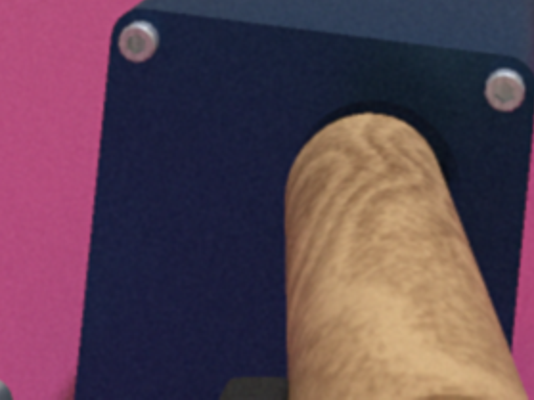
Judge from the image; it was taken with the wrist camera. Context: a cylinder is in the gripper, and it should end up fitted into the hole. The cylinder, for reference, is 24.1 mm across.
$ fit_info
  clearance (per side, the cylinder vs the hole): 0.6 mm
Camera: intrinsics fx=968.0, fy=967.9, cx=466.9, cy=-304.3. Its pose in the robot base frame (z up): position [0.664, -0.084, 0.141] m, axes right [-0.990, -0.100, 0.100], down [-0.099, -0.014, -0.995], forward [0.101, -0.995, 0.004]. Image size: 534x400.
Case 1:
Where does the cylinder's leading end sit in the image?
(364, 193)
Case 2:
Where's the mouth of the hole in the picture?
(375, 186)
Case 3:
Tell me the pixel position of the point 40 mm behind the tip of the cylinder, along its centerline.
(394, 350)
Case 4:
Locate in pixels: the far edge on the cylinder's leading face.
(338, 271)
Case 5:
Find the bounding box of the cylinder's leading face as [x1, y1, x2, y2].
[285, 114, 440, 273]
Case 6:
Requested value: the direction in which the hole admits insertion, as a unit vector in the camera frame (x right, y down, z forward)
[0.08, 0.01, 1.00]
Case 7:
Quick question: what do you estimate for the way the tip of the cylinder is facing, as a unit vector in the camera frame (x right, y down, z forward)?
[-0.19, 0.05, 0.98]
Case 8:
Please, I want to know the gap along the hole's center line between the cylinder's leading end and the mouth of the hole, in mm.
14.8 mm
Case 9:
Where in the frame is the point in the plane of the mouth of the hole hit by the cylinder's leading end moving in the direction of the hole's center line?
(380, 150)
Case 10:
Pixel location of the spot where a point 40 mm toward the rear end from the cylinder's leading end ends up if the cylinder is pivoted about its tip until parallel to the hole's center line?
(299, 369)
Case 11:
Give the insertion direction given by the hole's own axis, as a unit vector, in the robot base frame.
[0.02, -1.00, 0.00]
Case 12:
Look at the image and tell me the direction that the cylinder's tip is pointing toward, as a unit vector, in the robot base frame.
[0.28, -0.96, -0.07]
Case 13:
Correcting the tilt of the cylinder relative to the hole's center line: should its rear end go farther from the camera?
Yes
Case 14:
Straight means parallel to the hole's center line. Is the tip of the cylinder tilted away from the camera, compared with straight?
Yes
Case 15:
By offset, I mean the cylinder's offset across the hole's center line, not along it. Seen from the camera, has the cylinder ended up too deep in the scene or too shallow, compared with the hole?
Too shallow
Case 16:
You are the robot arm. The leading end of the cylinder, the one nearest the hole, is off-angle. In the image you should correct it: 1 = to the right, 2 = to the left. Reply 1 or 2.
1
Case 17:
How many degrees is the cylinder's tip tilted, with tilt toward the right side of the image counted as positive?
-14°
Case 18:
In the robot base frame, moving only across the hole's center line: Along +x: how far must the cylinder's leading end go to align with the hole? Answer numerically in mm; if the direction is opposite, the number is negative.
0.2
